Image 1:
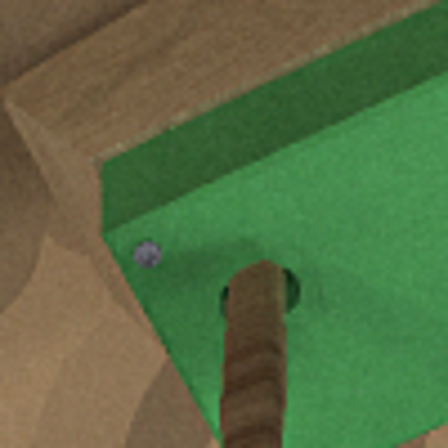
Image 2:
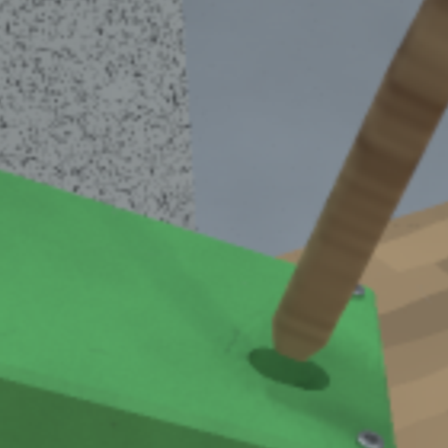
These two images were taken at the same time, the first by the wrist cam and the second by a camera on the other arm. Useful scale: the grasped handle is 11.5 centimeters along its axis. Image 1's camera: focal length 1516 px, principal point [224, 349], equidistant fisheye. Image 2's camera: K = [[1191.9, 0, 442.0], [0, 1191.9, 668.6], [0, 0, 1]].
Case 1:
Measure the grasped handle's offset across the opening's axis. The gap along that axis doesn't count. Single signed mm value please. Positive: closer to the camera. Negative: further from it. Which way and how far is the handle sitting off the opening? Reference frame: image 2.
8

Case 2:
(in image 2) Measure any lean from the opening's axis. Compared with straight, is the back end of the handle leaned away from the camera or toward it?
Toward the camera

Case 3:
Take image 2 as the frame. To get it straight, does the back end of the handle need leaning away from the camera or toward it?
Away from the camera

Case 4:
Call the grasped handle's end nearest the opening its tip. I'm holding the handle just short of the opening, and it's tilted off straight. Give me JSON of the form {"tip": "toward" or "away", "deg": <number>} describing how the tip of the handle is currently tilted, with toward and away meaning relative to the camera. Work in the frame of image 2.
{"tip": "away", "deg": 2}

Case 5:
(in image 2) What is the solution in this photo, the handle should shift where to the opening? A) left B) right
B

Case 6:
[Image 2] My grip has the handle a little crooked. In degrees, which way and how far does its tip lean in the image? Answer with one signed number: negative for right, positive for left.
5°

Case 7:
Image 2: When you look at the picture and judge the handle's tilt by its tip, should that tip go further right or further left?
The tip should go further right.

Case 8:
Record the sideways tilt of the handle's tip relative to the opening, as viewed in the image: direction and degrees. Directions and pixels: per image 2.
Left, 5°
